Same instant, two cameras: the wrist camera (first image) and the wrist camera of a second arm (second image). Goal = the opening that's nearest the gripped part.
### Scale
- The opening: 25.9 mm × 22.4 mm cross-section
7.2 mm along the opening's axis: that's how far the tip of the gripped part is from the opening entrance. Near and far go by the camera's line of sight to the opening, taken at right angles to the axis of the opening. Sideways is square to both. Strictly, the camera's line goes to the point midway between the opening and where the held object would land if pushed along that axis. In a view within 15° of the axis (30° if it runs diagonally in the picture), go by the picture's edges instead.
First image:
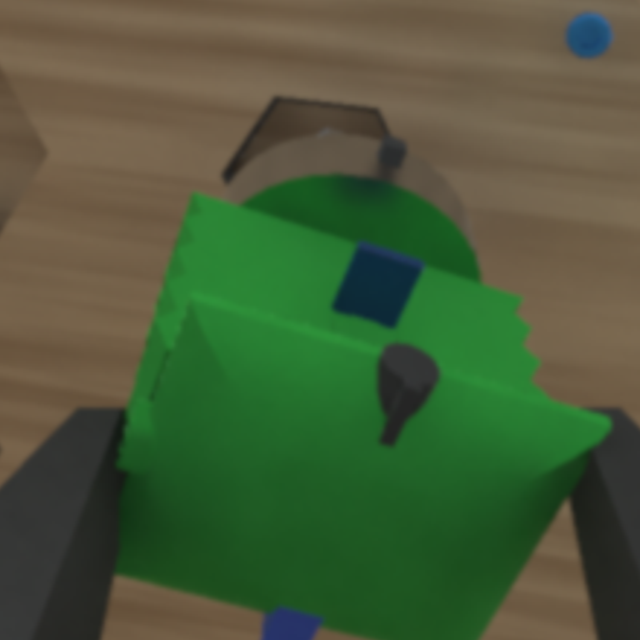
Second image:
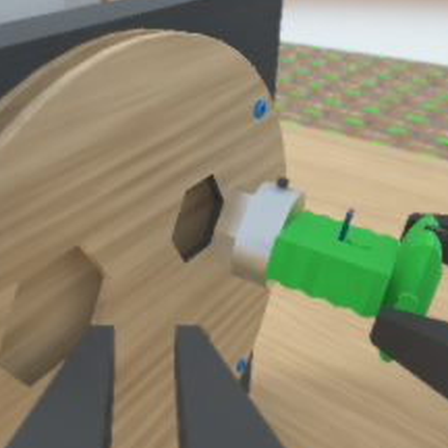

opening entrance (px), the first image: [320, 187]
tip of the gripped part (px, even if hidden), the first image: [345, 213]
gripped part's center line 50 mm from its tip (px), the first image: [343, 487]
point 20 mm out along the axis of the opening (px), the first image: [289, 244]
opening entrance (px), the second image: [198, 218]
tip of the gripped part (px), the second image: [228, 220]
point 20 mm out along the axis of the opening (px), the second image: [259, 239]
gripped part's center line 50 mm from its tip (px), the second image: [406, 282]
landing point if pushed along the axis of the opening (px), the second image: [207, 213]
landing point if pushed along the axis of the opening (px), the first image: [353, 194]
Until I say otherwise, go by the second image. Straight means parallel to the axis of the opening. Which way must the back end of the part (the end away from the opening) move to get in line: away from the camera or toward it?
Toward it
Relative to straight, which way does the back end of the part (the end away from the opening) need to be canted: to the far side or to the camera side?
Camera side
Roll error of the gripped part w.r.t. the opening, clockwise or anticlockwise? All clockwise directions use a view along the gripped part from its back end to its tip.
clockwise
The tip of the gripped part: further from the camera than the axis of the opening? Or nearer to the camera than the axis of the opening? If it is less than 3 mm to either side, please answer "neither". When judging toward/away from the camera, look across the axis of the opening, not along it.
further
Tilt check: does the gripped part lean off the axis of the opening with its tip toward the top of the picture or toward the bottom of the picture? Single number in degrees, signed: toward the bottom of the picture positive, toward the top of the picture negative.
-0.3
